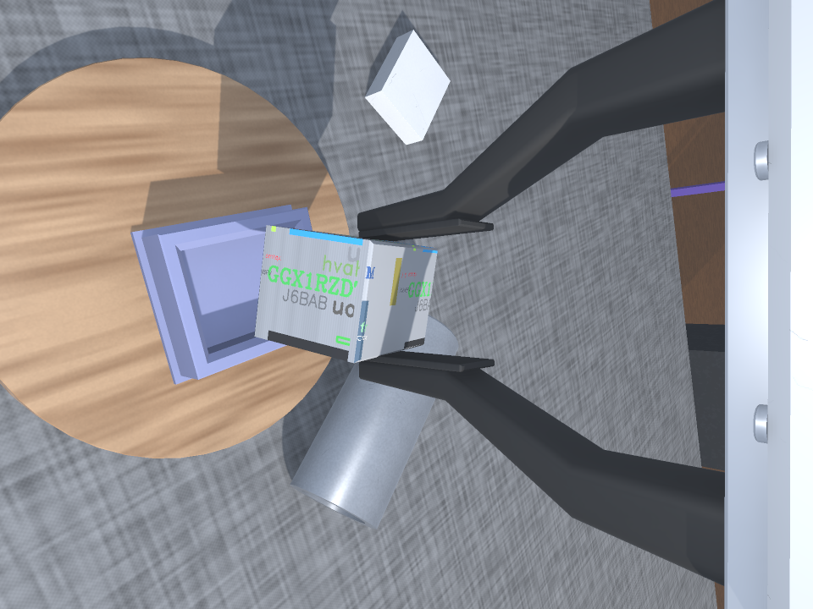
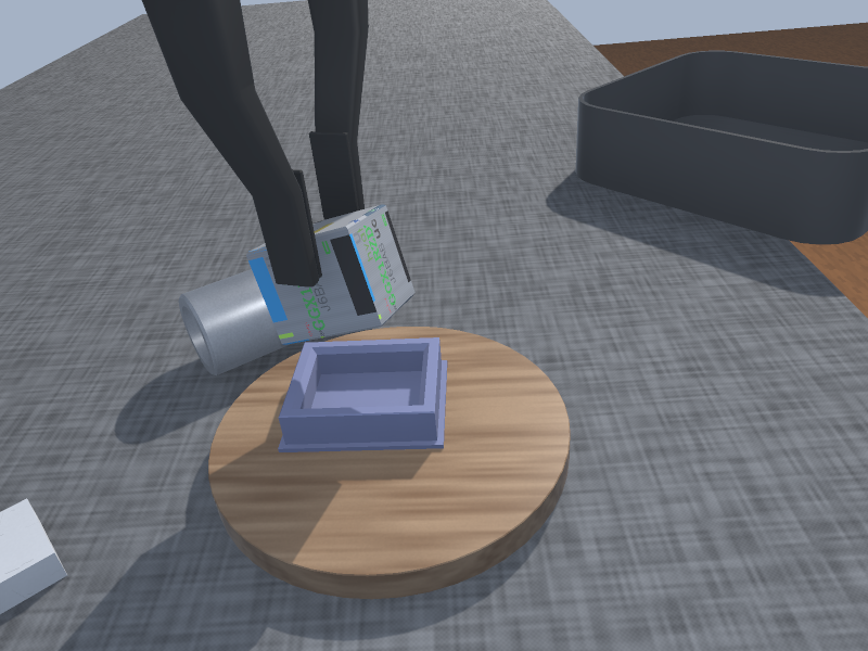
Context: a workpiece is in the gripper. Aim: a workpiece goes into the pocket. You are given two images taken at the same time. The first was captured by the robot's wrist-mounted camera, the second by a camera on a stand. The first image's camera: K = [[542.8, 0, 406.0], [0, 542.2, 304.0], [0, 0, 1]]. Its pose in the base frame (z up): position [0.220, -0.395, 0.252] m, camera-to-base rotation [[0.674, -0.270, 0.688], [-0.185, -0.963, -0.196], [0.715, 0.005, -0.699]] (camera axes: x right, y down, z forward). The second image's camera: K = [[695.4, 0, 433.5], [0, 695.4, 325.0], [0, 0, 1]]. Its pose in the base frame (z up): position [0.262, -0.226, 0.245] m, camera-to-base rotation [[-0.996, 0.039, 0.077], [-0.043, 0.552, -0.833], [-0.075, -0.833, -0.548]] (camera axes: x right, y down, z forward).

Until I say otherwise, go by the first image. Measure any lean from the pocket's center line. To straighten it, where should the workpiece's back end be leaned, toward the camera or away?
It should be leaned toward the camera.
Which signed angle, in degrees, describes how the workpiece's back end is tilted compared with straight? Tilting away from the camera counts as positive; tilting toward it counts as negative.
+17°
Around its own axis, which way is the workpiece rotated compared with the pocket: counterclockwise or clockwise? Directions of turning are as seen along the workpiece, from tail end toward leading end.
Clockwise
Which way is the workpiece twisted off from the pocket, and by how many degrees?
Clockwise, 15°
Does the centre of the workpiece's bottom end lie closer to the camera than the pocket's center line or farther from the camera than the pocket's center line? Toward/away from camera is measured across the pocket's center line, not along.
Farther
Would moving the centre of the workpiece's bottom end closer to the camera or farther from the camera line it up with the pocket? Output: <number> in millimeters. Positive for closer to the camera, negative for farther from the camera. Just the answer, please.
+1
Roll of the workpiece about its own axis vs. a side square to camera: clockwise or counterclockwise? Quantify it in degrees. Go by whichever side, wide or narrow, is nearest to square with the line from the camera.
7 degrees counterclockwise
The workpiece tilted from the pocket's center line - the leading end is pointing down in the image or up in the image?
Up
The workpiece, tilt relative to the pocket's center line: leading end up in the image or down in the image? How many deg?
11 degrees up
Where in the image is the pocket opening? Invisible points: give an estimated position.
x=257, y=286
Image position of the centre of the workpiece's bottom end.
x=303, y=280
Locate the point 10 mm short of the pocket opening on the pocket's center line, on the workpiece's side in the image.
x=275, y=285
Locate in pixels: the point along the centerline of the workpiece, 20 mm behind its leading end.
x=364, y=292
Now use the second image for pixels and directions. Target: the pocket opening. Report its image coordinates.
x=364, y=374
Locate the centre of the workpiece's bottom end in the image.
x=350, y=319
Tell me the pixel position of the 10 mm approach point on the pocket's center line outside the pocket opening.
x=360, y=350
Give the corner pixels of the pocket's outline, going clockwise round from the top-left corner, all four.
x=316, y=350, x=423, y=346, x=418, y=401, x=298, y=404
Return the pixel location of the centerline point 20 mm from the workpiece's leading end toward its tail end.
x=329, y=261
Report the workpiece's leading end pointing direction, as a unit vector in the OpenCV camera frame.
[0.30, 0.91, 0.29]
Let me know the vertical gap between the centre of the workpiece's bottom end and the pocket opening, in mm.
23
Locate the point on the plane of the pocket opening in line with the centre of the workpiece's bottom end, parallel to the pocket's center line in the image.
x=360, y=376
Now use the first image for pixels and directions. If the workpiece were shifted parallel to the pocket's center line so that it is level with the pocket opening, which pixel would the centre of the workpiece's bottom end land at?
x=260, y=282
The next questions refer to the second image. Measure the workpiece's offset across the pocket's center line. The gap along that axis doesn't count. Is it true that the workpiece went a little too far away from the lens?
No
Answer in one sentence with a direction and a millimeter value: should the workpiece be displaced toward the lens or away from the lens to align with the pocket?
It should be displaced 1 mm away from the lens.
